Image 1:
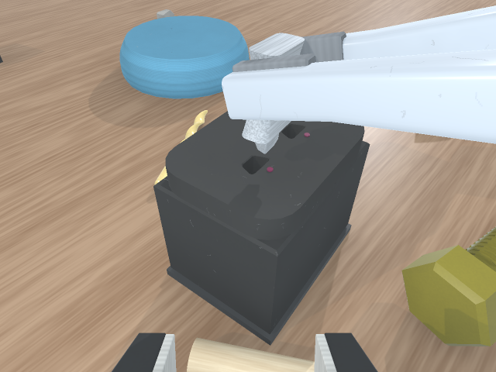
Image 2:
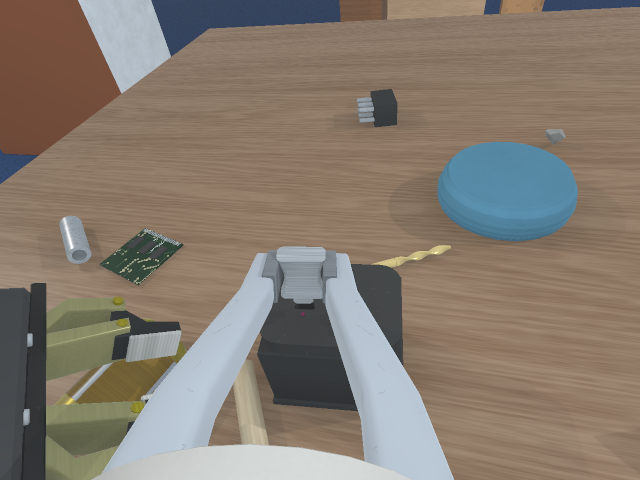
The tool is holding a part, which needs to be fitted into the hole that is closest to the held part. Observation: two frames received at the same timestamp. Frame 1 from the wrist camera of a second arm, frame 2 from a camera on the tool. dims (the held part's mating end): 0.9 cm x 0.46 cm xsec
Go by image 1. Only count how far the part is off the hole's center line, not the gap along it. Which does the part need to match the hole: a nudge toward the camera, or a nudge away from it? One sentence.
It needs a nudge away from the camera.
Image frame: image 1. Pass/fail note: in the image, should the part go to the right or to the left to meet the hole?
To the left
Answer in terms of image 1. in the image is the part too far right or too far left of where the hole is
too far right
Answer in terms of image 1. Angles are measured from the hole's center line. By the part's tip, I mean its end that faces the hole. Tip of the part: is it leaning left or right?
Left.
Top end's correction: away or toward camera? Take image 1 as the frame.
toward
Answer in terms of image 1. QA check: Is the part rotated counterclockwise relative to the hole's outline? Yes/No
Yes
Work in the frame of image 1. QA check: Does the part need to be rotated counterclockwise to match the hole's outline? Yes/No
No
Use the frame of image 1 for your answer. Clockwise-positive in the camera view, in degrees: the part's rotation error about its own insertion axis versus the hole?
-7°
